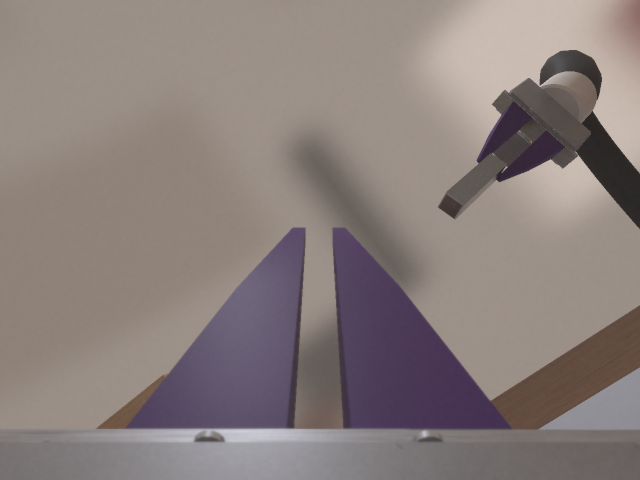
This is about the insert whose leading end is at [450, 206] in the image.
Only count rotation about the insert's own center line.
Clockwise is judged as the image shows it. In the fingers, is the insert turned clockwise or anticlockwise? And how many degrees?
Anticlockwise, 11°
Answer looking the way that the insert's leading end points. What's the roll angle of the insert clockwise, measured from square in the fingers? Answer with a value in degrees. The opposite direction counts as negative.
+11
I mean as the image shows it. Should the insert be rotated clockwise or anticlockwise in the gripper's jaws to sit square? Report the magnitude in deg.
Clockwise, 11°
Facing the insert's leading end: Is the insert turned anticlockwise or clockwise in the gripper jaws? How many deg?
Anticlockwise, 11°
